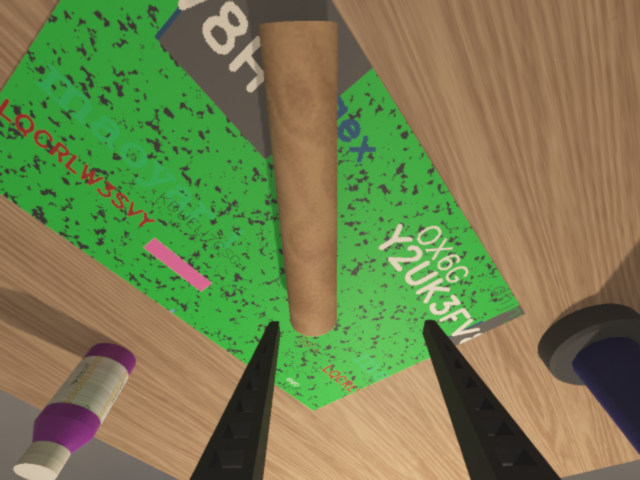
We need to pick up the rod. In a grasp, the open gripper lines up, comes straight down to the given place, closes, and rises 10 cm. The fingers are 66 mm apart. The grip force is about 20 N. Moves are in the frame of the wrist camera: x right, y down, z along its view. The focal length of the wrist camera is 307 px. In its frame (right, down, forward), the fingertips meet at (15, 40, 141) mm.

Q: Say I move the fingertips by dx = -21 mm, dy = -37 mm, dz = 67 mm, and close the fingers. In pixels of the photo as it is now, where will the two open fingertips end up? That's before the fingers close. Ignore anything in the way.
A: (261, 244) and (358, 243)

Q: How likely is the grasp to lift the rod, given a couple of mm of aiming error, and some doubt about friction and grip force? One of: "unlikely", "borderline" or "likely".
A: likely
